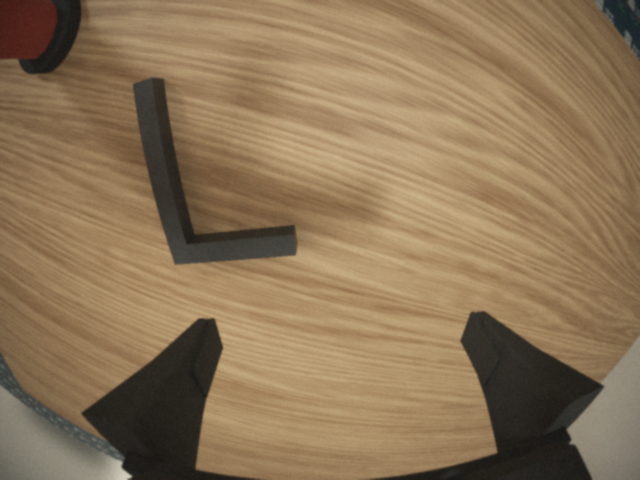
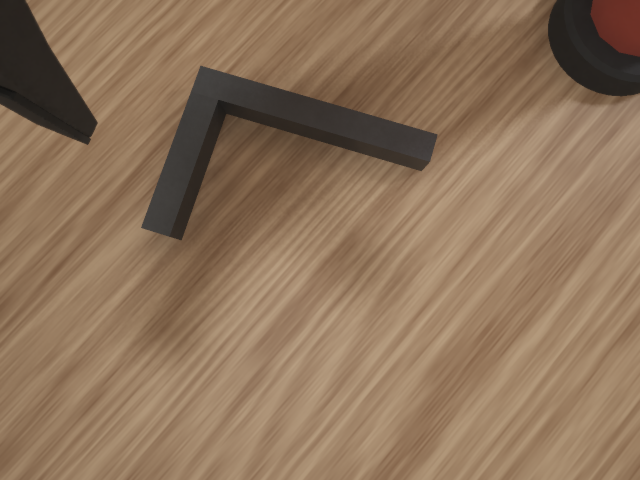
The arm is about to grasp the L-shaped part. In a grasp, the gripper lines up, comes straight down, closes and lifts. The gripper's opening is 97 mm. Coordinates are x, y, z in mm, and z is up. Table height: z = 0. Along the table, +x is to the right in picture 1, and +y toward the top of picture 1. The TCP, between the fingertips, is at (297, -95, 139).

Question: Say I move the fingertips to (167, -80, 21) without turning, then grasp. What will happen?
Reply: The fingers miss it, and close on air.
